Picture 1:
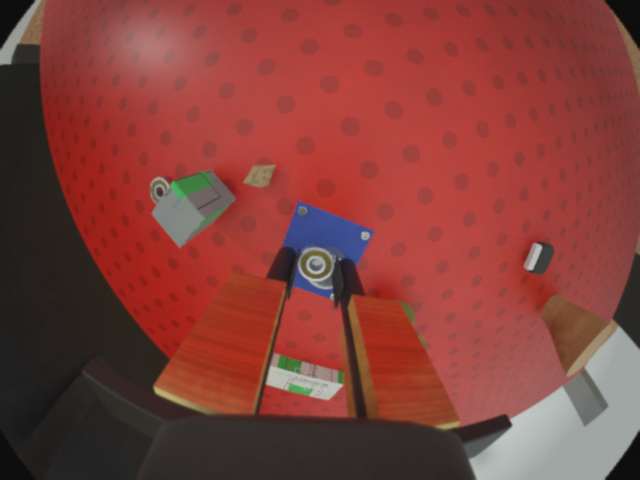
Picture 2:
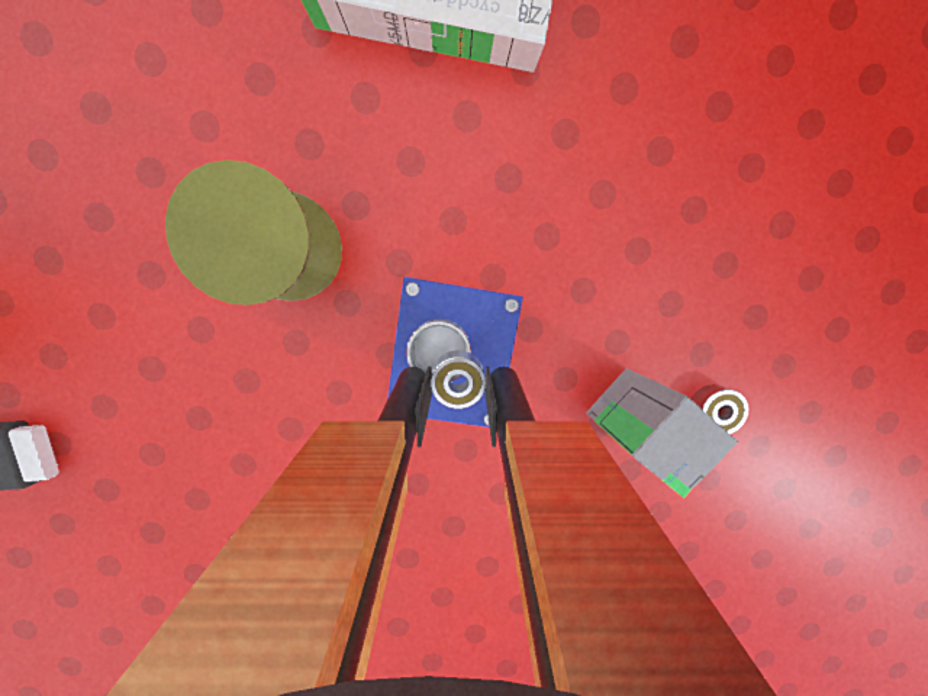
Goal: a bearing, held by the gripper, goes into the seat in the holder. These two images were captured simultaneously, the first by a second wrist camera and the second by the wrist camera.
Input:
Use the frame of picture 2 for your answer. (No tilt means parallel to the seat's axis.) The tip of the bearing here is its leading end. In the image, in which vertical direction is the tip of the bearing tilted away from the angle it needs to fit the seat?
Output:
Up
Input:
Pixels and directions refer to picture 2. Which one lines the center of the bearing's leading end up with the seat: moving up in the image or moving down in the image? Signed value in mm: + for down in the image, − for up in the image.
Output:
-10.3
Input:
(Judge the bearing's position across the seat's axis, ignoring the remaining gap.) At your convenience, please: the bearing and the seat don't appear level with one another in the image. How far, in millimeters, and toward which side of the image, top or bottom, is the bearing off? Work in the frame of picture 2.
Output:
Toward the bottom, 10.3 mm
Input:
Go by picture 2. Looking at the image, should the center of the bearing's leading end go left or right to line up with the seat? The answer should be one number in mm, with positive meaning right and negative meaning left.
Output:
-9.0
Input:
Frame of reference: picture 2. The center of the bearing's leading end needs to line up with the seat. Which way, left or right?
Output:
left
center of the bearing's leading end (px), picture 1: (316, 259)
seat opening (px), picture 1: (325, 272)
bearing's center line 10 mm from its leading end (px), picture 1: (315, 264)
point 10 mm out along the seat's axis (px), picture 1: (325, 279)
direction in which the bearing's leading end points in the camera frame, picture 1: [0.04, -0.28, 0.96]
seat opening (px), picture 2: (439, 353)
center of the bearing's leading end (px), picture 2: (457, 375)
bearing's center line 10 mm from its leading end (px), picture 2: (458, 383)
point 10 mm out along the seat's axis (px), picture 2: (438, 357)
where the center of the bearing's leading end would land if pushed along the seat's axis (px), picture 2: (457, 374)
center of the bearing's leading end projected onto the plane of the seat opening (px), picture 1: (316, 258)
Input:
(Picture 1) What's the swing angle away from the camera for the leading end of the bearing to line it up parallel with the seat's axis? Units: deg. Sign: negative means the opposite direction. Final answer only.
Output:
-7
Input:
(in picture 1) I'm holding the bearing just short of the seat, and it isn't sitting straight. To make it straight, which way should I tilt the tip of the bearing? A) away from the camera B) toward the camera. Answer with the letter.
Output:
B
